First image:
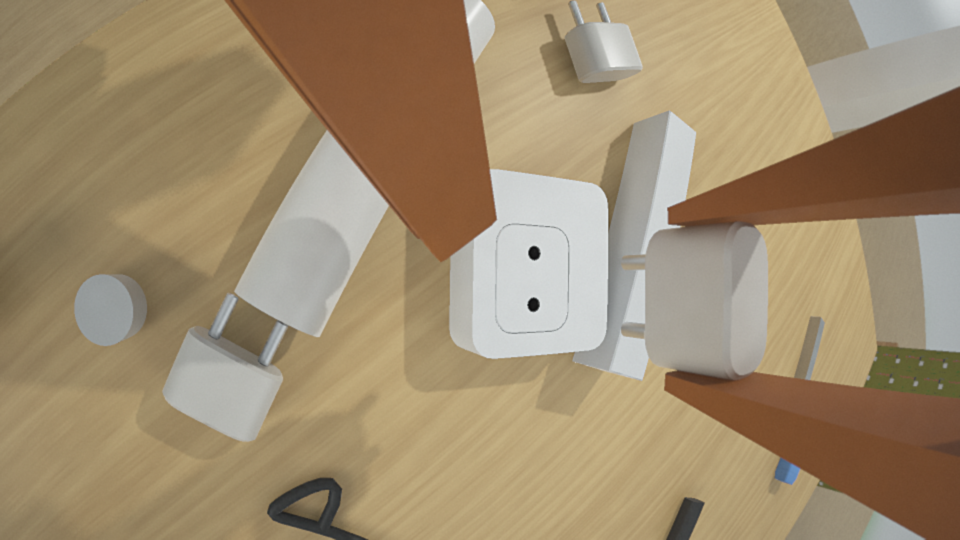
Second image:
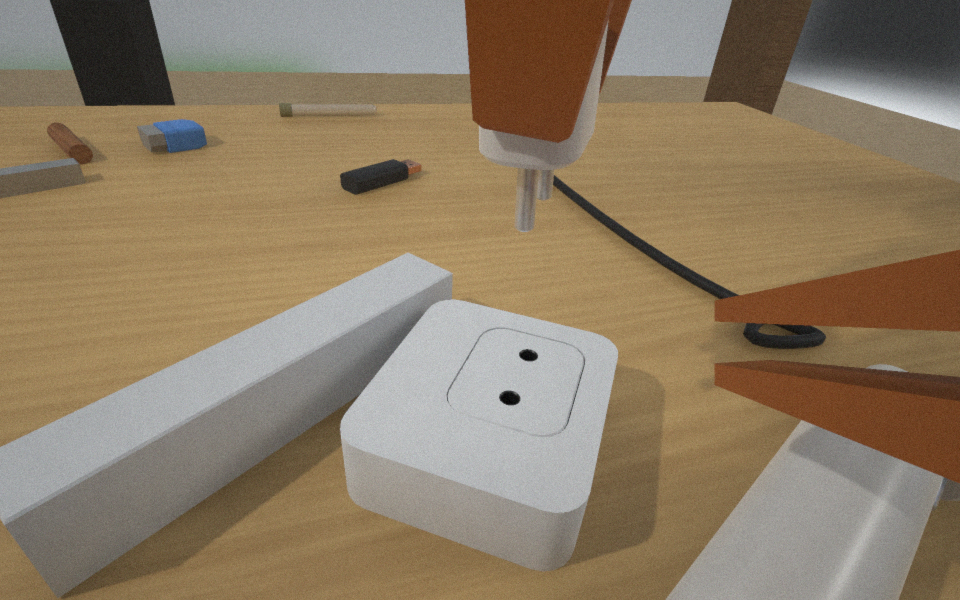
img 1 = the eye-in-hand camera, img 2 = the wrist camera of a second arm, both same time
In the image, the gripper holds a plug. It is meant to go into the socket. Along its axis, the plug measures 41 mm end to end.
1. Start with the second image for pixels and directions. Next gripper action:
Swing the plug's back end 3° right, pivoting on its tip. Move the plug 2 mm right and 5 mm towards the camera. Then guide it straight in.
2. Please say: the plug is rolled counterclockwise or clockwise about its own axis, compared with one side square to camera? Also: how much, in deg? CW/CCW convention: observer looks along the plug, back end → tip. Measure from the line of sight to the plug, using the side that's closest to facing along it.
11° clockwise
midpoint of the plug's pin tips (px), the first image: [625, 296]
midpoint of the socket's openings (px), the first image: [534, 278]
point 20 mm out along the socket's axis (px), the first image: [565, 279]
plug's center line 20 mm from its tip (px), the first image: [680, 298]
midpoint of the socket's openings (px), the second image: [519, 375]
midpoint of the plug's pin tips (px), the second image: [534, 212]
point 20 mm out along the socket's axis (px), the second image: [527, 315]
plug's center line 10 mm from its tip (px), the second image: [537, 170]
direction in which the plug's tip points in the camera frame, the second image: [-0.02, 0.84, 0.55]
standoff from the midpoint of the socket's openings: 46 mm
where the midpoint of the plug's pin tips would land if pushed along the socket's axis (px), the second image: [514, 363]
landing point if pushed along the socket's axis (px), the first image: [539, 290]
